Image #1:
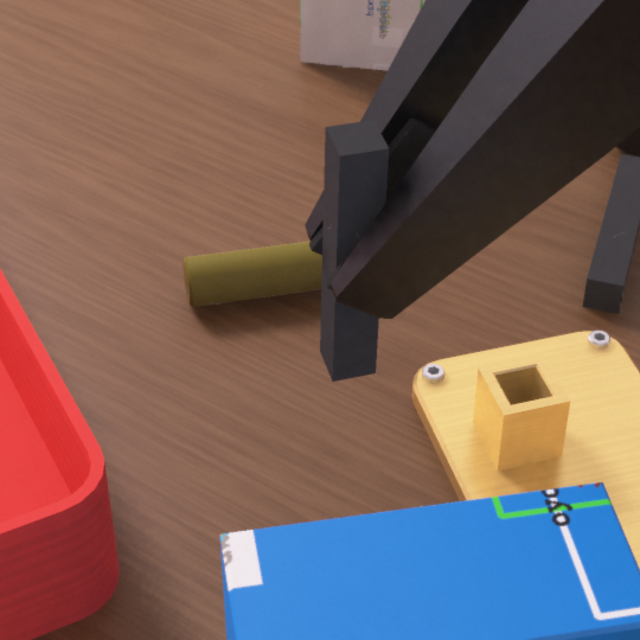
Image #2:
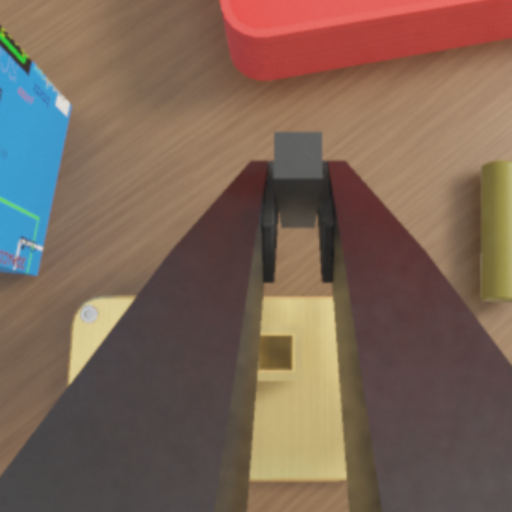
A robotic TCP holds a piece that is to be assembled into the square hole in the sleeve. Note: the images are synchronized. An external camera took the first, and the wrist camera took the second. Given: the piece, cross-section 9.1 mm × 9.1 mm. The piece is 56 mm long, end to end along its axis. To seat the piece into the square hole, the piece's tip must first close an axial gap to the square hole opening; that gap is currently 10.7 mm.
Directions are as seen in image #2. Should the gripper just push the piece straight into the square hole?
No. Shift the piece 6.0 mm left and 37.5 mm down in the image. Then slide it straight in.
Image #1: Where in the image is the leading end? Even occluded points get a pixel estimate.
(347, 362)
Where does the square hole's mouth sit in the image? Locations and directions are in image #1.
(523, 384)
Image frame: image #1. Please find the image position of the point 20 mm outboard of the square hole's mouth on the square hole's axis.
(532, 313)
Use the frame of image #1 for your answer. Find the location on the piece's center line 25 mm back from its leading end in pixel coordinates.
(351, 269)
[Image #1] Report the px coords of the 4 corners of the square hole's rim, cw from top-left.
(495, 373), (536, 365), (553, 394), (511, 403)
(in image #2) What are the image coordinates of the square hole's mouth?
(275, 352)
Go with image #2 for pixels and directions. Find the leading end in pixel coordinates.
(298, 211)
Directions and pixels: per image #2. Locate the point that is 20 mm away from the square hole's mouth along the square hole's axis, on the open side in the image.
(274, 353)
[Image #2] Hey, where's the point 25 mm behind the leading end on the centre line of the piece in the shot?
(298, 191)
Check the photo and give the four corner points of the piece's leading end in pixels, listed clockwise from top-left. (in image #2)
(281, 194), (314, 194), (314, 227), (281, 227)
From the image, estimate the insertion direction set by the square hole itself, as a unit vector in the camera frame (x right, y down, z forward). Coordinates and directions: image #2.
[-0.03, 0.23, 0.97]
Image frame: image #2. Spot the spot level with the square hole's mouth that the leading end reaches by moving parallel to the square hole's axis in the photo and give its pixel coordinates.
(297, 218)
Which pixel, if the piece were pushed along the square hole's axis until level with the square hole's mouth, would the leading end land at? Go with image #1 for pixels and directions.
(347, 399)
